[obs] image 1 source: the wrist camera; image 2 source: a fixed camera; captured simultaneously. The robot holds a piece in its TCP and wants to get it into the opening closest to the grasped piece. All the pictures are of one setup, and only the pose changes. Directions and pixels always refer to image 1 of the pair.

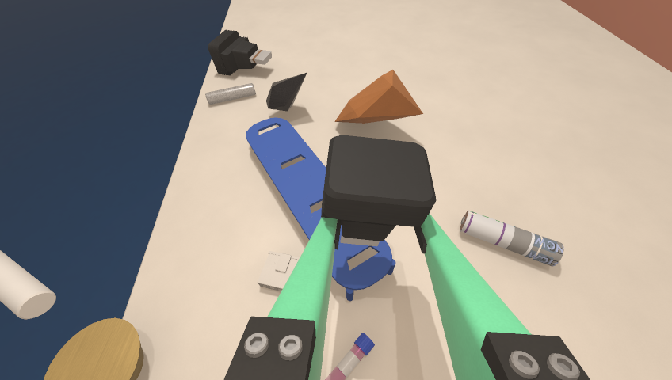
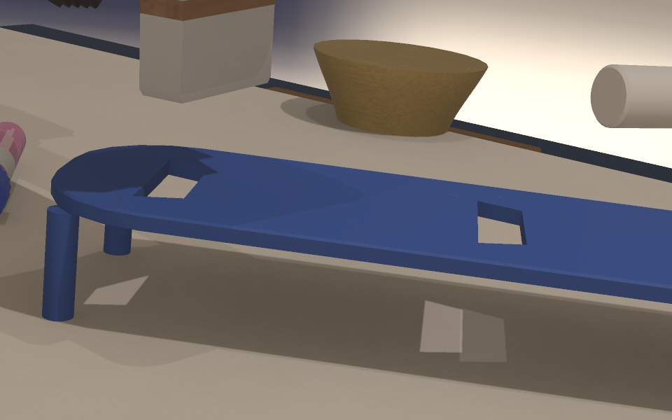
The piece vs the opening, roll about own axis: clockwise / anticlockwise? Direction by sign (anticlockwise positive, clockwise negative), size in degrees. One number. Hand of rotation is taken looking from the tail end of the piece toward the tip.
-36

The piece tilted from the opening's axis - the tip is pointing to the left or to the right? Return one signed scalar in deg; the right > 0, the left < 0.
-6
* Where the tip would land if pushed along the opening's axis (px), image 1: [358, 250]

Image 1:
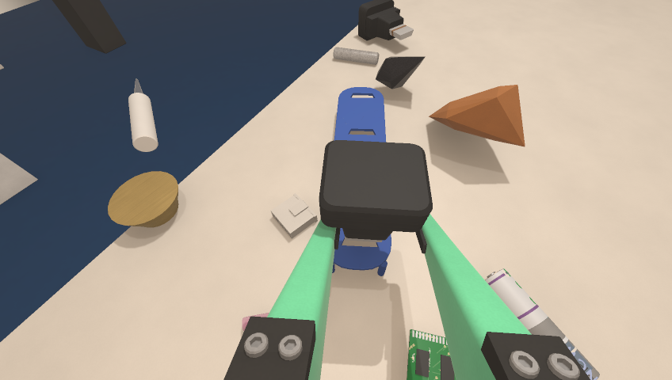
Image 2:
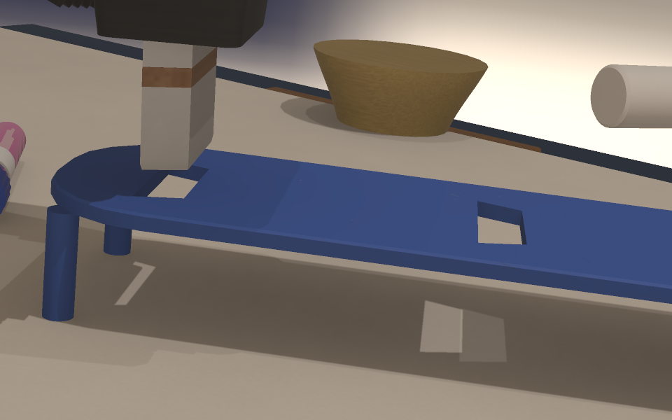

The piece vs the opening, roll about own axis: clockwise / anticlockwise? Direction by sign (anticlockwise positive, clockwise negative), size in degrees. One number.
0

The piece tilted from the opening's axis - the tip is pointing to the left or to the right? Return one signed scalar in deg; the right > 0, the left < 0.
-2
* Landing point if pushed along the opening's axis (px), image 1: [362, 240]
